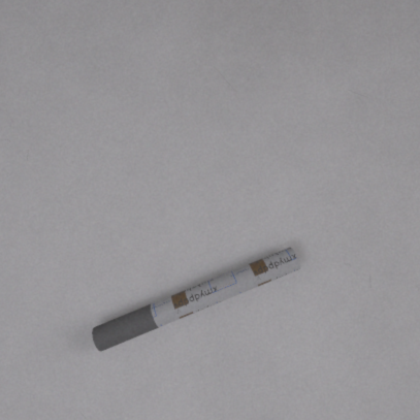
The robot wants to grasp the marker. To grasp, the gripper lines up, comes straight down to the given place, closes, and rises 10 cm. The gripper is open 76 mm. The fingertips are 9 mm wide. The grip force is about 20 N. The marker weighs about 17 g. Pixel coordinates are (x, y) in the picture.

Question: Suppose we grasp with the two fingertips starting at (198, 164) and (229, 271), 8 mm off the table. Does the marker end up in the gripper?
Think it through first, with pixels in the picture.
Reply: Way in: a finger hits the marker at (238, 273).
Answer: No
